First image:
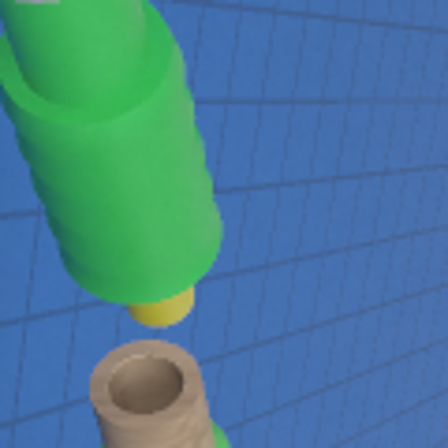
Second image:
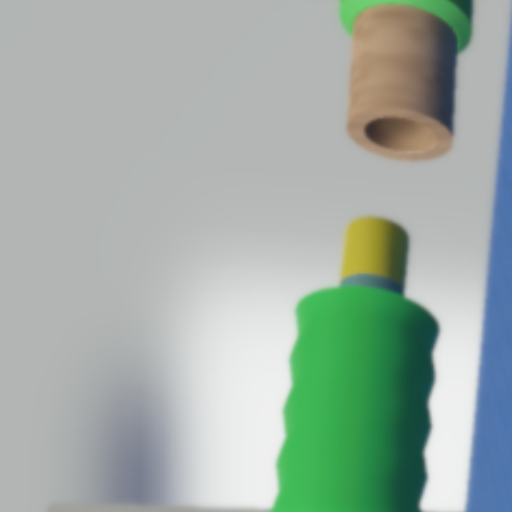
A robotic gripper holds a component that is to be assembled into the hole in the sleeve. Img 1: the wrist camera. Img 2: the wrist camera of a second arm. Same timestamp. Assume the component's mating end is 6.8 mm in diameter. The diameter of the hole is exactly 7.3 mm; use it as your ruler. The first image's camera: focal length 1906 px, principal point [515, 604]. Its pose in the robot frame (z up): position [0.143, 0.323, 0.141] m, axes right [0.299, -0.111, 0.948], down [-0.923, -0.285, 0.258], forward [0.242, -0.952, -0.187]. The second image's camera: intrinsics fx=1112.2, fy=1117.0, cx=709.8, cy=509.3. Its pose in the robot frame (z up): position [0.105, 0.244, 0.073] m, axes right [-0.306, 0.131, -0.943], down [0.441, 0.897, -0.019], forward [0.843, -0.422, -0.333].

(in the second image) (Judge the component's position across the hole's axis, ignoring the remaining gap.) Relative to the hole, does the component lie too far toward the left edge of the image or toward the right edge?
It lies too far toward the left edge.

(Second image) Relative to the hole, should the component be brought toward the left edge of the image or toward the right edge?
It should be brought toward the right edge.

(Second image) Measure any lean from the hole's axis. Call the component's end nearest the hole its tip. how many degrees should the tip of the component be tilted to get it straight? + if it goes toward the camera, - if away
+8.6°

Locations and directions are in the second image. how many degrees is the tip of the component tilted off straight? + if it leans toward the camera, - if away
-8.6°

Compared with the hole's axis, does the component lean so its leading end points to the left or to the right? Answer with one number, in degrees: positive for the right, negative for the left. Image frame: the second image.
2.0

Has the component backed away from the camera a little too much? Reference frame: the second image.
Yes

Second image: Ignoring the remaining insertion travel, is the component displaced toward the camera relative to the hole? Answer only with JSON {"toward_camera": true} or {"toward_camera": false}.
{"toward_camera": false}

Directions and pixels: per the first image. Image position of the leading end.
[159, 298]

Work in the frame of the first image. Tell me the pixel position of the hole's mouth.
[145, 383]

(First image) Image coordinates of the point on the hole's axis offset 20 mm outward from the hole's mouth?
[112, 246]

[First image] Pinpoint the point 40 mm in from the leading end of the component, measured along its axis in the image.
[73, 18]

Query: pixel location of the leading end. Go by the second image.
[378, 233]

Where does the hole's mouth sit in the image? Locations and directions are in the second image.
[400, 136]

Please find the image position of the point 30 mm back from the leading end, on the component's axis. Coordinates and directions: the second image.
[350, 495]

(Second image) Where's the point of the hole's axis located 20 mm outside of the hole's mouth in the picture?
[390, 313]

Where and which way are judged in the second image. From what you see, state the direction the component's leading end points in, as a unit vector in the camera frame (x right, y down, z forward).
[-0.01, -0.94, 0.33]

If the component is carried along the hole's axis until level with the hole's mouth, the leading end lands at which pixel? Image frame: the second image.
[383, 148]

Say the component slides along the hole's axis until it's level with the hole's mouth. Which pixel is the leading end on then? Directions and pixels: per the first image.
[174, 363]

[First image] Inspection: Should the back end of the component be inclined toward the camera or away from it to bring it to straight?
The back end should be inclined 8.4° away from the camera.

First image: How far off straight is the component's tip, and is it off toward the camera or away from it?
8.4°, away from the camera
